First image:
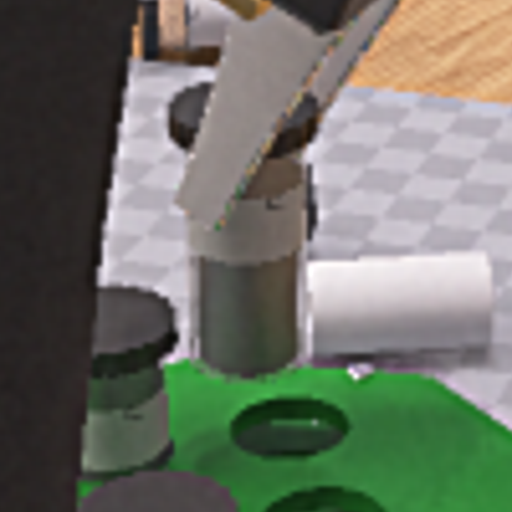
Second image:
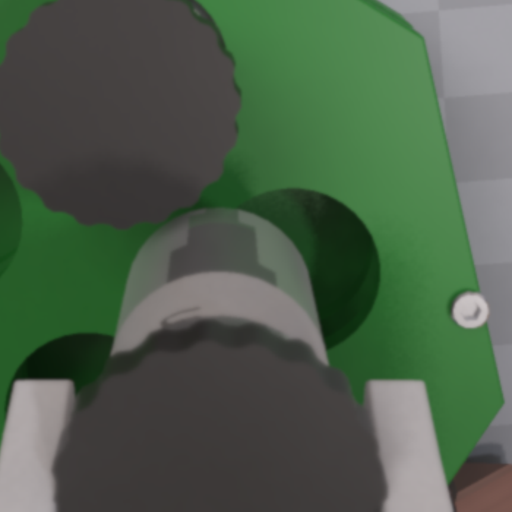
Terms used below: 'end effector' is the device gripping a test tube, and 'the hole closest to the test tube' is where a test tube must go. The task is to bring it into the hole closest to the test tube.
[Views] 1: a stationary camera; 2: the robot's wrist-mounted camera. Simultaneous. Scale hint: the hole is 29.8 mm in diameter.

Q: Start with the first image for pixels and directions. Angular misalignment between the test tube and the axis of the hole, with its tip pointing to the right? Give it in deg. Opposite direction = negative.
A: -1.1

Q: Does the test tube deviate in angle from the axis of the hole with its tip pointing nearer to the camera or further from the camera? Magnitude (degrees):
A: 1.3° nearer

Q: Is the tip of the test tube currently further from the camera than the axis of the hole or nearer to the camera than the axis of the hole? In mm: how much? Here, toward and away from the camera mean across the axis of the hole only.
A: 8.6 mm nearer

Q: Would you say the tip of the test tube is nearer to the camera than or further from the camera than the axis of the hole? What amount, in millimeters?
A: 8.6 mm nearer
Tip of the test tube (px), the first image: (249, 359)
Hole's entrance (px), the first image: (289, 427)
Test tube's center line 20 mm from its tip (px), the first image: (247, 284)
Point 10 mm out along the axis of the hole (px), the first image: (288, 392)
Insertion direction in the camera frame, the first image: [-0.01, 0.90, 0.44]
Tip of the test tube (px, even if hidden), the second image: (218, 295)
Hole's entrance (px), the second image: (292, 273)
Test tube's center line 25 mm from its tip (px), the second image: (218, 355)
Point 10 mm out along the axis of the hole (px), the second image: (294, 291)
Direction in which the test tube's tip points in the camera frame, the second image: [0.00, -0.19, 0.98]
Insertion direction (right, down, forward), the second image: [0.03, -0.18, 0.98]
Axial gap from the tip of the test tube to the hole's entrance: 24.6 mm
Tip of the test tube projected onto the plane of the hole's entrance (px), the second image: (223, 249)
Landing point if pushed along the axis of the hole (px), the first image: (252, 447)
